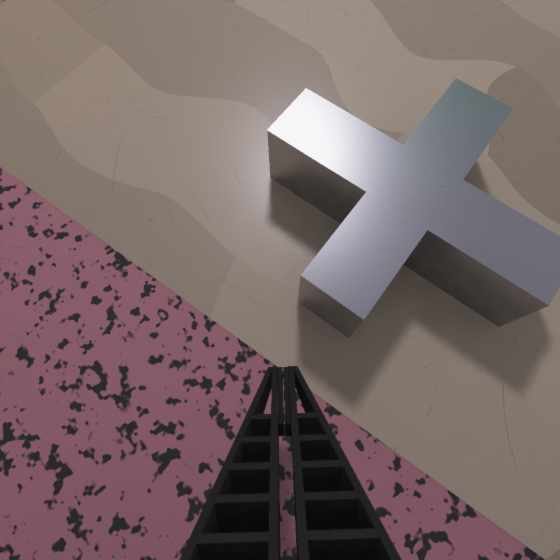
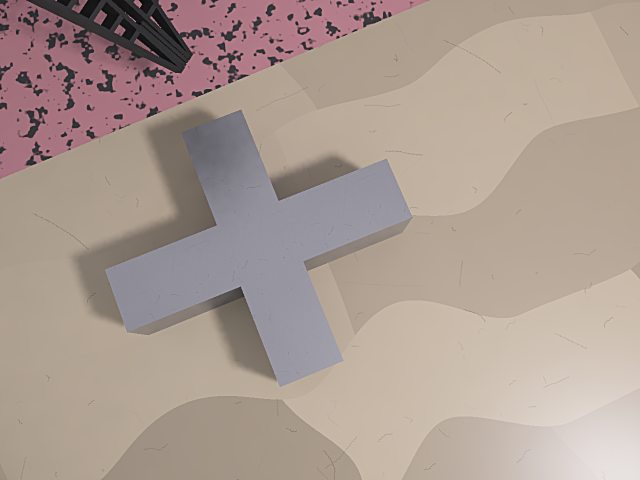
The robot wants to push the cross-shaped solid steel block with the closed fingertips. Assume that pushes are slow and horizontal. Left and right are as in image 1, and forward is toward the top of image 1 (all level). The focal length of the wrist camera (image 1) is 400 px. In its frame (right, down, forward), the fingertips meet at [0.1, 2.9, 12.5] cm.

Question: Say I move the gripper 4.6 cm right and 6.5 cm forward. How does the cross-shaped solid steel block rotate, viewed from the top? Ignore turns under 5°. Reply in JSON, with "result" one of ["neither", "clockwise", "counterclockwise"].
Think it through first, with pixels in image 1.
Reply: The push goes from [283, 372] to [408, 189].
In image 1, it goes mostly up.
The center of mass is at [402, 207]. Projected to the push's height, it's at [411, 192].
The push's line passes through the center of mass.
Pushing up, through the center of mass, slides it with almost no turn.
Answer: {"result": "neither"}

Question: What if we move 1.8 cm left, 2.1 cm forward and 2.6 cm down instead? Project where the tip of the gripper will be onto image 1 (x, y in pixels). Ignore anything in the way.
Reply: [236, 324]

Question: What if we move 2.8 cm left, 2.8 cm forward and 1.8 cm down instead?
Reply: [210, 302]
